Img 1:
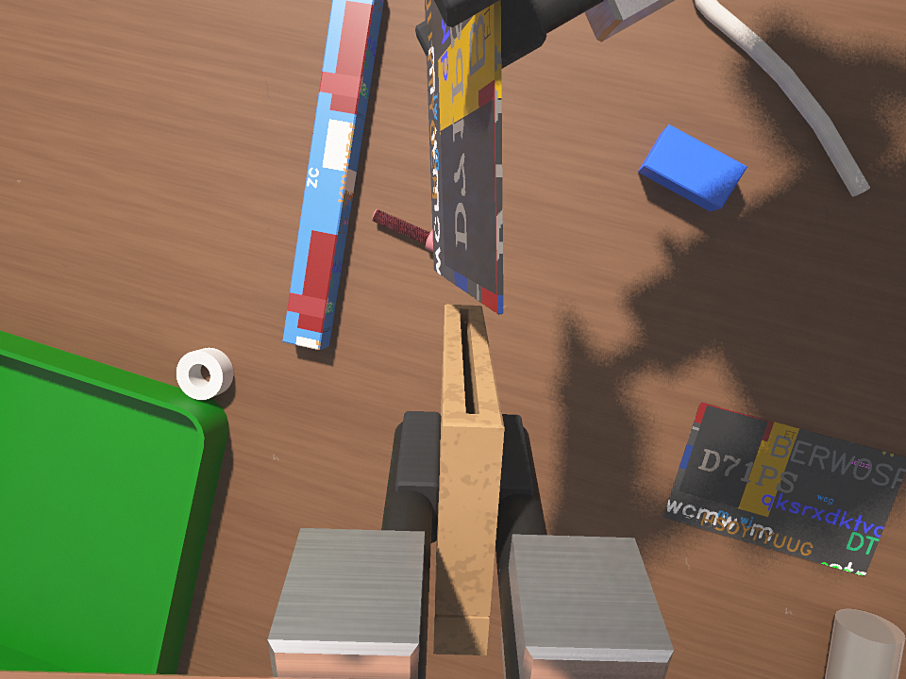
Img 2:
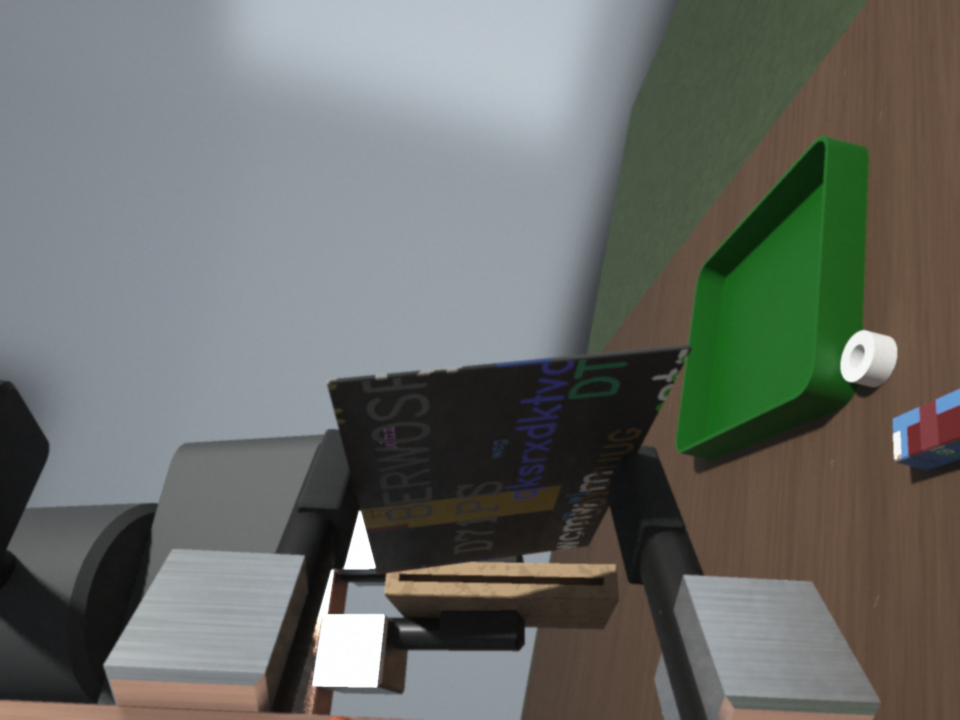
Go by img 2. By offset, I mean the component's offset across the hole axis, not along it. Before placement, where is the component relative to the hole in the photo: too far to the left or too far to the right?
It's too far to the left.

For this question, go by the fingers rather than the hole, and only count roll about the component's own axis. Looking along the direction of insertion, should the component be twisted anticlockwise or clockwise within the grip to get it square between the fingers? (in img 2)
clockwise

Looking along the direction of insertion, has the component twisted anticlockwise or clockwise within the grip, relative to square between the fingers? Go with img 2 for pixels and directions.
anticlockwise

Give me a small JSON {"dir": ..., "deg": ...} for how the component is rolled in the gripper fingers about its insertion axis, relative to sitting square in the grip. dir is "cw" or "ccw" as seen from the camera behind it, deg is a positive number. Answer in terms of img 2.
{"dir": "ccw", "deg": 11}

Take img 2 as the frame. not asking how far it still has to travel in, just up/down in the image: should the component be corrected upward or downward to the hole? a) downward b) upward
a

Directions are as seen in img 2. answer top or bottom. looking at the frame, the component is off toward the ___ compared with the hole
top

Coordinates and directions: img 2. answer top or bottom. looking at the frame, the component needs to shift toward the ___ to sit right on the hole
bottom

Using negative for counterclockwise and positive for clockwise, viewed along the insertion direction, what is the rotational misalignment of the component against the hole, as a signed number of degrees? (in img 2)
-11°

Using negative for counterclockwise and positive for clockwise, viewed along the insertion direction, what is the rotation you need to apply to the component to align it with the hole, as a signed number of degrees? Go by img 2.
+11°

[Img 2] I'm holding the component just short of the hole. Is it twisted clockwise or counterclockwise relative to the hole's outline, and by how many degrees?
Counterclockwise, 11 degrees.

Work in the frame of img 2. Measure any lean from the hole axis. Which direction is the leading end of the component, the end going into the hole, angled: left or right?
left

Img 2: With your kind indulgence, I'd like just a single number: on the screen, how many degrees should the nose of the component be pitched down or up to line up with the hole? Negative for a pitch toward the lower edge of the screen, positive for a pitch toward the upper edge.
+4°

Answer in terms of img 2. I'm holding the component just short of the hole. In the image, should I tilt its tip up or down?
Up

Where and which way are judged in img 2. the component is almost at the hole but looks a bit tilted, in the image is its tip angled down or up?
its tip is angled down.
